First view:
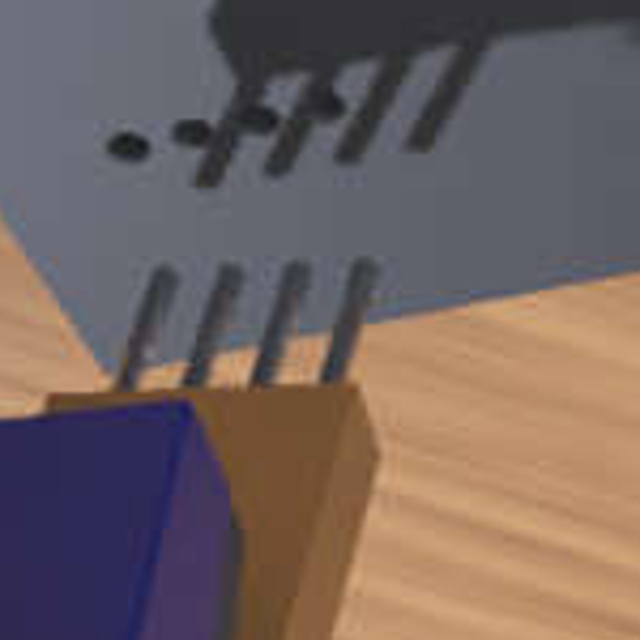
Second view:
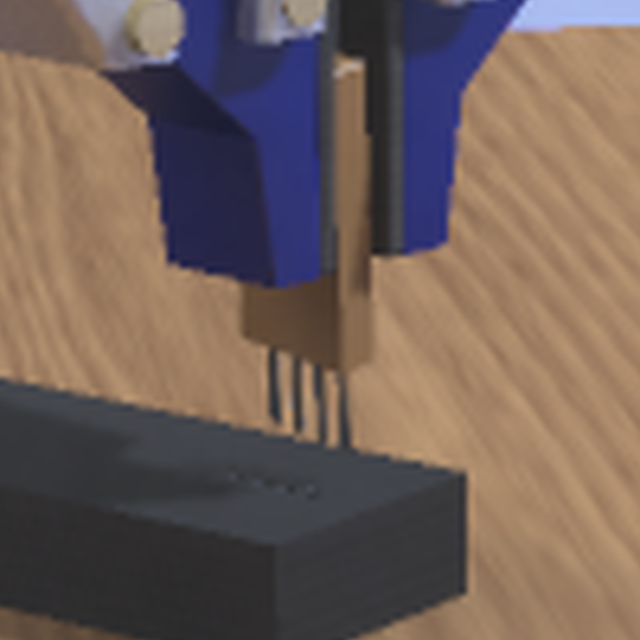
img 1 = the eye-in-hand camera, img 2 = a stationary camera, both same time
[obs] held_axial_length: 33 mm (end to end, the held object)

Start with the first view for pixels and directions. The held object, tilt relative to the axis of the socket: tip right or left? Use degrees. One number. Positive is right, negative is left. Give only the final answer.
8.1
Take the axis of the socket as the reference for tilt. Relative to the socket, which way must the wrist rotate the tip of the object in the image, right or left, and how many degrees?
Left, 8.1 degrees
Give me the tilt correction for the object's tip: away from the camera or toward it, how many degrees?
Toward the camera, 6.1°
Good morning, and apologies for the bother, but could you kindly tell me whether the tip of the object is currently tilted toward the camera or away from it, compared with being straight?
Away
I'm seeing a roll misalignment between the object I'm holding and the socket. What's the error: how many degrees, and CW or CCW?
6.7° CW
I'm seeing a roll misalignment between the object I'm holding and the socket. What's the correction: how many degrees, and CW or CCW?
6.7° CCW
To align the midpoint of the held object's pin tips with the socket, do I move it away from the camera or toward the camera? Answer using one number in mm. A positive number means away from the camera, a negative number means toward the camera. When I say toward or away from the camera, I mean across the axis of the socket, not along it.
-4.1
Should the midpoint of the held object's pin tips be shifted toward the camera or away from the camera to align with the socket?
Toward
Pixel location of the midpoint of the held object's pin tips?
(265, 272)
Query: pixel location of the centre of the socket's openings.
(226, 127)
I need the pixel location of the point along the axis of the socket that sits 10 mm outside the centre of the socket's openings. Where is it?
(194, 349)
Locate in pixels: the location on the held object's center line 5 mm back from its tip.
(232, 370)
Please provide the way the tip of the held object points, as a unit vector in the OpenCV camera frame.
[0.14, -0.54, 0.83]
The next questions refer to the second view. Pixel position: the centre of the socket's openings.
(276, 485)
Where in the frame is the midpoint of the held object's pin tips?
(311, 435)
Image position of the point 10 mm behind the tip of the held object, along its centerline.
(306, 320)
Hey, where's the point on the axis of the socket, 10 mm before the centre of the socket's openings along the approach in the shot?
(274, 362)
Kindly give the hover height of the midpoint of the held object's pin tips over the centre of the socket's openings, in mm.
3.0 mm
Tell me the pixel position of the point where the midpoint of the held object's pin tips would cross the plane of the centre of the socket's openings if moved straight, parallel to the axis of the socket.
(311, 472)
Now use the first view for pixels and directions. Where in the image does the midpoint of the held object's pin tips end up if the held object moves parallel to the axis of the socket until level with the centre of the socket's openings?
(273, 208)
